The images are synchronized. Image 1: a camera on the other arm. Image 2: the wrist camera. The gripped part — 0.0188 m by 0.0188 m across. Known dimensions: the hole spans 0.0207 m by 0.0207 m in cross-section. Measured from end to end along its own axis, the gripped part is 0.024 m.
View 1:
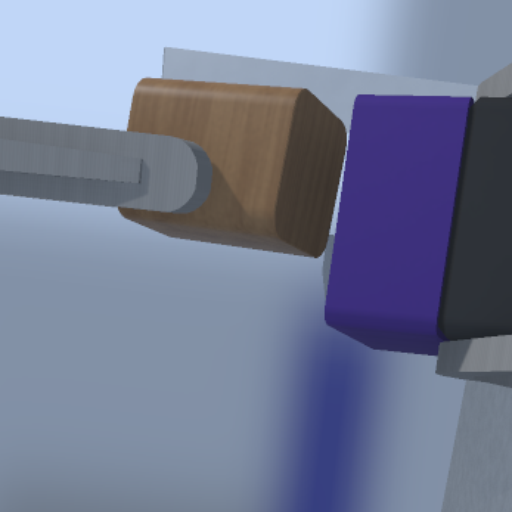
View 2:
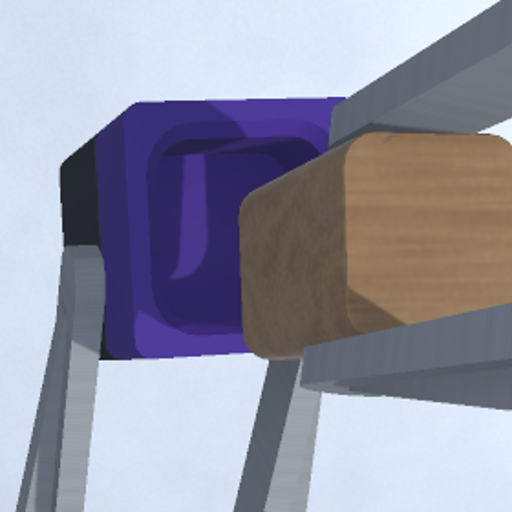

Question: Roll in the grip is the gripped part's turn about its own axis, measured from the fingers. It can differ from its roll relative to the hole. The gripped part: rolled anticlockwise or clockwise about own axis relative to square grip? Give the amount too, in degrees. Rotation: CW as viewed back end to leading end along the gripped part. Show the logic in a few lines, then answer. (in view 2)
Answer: Across its leading end, its midline runs from [315, 188] to [320, 358]
Square in the fingers, that would run from [327, 189] to [307, 357]
So it's rolled about 9° anticlockwise
=> 9 deg anticlockwise

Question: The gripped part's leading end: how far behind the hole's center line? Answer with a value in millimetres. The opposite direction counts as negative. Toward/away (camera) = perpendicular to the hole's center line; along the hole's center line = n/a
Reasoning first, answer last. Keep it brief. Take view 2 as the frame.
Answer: View 2: leading end at [317, 273], hole at [248, 228]
View 1: leading end at [312, 178], hole at [367, 233]
Let g be the gap along the axis, d the offset away from view 2's camera, and s the offset downward in view 2
s ≈ 6.8 mm
In view 2 it looks 6.0 mm out along the axis: 0.35 g + 0.93 d - 0.06 s = 6.0
In view 1 it looks 7.8 mm out along the axis: 0.96 g - 0.1 d + 0.25 s = 7.8
Solving: g = 6.8 mm, d = 4.3 mm
=> 4.3

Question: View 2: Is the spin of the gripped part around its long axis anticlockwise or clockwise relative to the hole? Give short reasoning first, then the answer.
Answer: Across its leading end, its midline runs from [315, 188] to [320, 358]
Matched to the hole, that would run from [312, 188] to [322, 358]
So it's rolled about 2° clockwise
=> Clockwise

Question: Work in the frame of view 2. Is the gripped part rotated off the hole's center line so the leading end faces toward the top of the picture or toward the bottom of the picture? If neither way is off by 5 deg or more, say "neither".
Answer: neither
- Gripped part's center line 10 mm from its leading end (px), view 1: [246, 171]
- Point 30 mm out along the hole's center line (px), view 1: [168, 220]
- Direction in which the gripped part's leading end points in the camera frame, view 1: [0.89, 0.22, -0.39]
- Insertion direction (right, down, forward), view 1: [0.93, 0.15, -0.33]
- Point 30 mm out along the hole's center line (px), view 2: [360, 192]
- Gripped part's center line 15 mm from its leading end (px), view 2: [387, 251]
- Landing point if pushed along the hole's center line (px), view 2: [294, 278]
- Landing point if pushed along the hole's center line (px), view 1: [362, 180]
